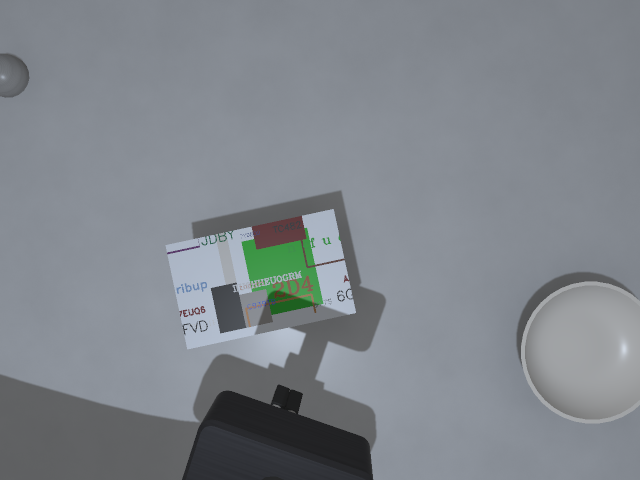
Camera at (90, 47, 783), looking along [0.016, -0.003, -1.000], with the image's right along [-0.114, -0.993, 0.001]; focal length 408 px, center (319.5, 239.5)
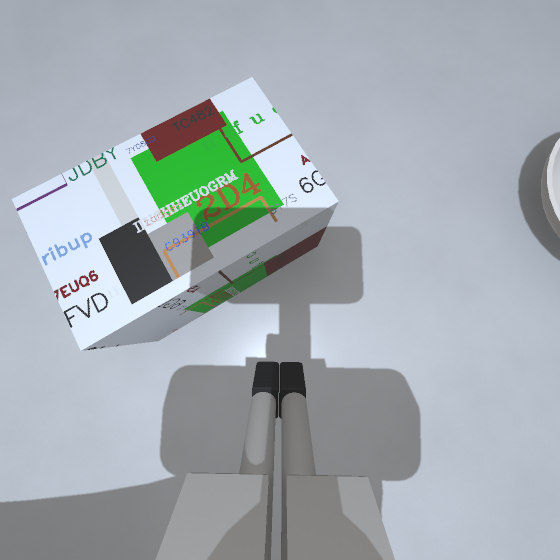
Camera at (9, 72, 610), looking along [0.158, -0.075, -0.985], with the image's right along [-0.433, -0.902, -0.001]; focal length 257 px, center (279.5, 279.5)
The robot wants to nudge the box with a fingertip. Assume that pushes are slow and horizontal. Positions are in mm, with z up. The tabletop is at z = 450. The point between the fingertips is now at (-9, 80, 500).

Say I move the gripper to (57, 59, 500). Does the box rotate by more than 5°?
Yes.

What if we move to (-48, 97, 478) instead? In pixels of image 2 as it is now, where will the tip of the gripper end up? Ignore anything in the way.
(282, 463)

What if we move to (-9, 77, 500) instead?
(286, 371)

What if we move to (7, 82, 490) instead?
(260, 339)

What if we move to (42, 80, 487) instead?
(233, 270)

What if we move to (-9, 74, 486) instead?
(292, 362)

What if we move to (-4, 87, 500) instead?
(259, 371)

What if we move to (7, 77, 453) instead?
(272, 331)

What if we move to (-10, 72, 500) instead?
(299, 367)
